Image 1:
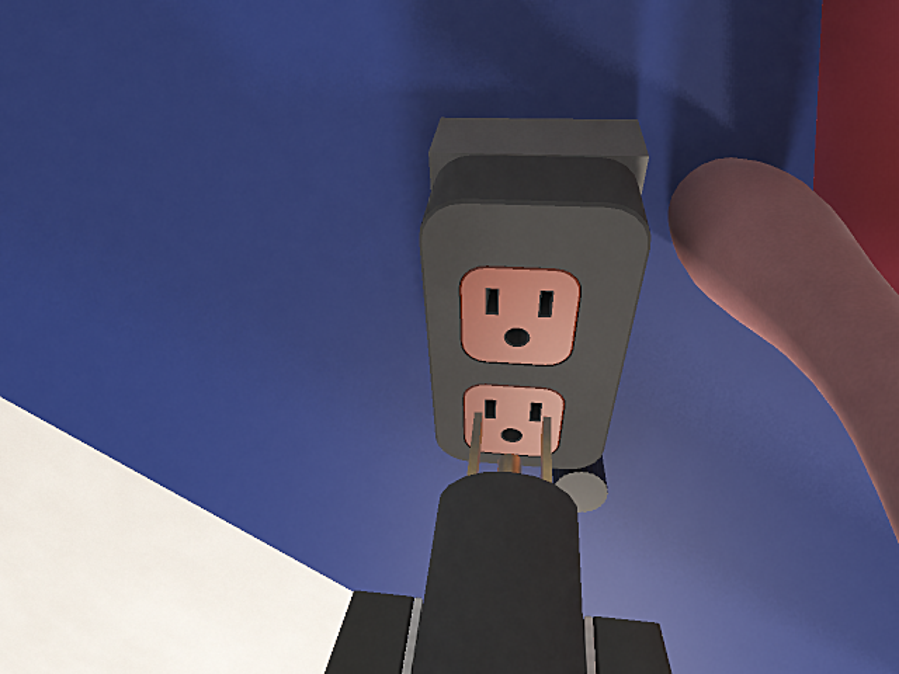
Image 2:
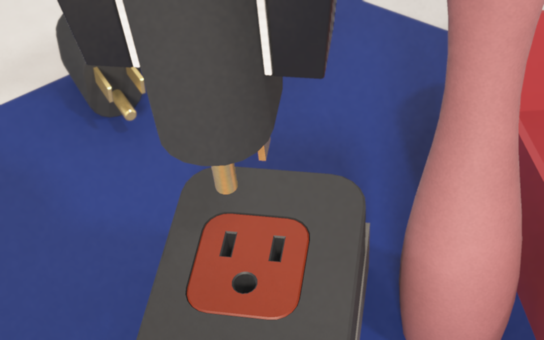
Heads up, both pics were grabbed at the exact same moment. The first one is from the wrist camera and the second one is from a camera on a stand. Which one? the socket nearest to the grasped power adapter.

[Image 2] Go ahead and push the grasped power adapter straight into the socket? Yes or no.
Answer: Yes. It's lined up and straight, so guide it straight in.
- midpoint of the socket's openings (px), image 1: (517, 319)
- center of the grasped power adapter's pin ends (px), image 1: (511, 440)
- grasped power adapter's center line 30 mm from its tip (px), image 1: (502, 592)
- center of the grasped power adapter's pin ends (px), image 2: (232, 166)
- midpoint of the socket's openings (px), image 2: (249, 262)
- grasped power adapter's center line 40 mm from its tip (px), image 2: (207, 21)
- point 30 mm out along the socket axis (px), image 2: (235, 187)
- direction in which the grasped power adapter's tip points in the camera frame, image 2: [0.08, 0.65, 0.76]
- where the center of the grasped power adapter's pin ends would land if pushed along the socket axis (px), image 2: (249, 262)
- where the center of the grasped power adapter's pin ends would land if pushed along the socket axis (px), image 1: (517, 319)
